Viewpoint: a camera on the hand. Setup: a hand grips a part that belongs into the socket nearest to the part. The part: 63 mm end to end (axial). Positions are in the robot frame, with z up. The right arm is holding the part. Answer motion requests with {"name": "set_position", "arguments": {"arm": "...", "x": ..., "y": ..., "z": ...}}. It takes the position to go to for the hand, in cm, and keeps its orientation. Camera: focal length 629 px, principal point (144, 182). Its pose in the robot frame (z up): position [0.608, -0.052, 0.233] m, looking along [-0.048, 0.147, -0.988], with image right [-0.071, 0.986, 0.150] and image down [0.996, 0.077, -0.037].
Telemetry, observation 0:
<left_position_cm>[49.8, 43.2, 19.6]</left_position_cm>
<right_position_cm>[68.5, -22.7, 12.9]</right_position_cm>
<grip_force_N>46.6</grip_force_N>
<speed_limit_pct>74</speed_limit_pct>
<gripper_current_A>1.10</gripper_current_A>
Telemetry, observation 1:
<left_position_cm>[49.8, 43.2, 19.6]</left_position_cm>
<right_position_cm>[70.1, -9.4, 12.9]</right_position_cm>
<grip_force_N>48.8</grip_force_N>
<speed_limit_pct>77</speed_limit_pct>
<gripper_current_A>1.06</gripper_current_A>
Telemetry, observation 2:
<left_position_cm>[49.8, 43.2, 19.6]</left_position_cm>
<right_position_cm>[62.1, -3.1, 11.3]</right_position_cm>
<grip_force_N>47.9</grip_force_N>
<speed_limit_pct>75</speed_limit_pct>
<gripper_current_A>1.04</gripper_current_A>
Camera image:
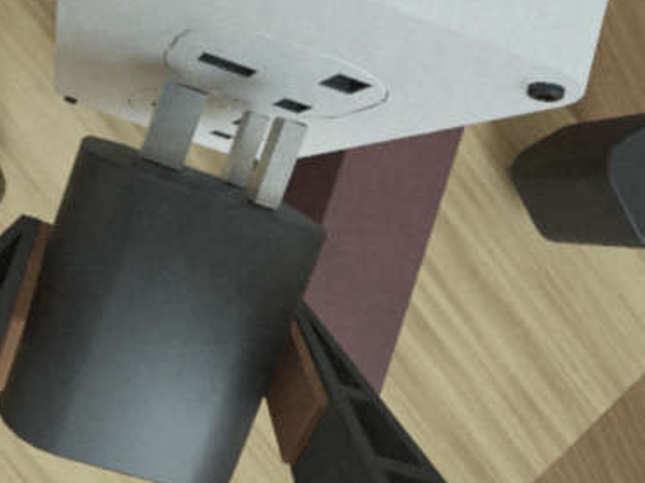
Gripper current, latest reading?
1.04 A

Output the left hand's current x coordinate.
49.8 cm
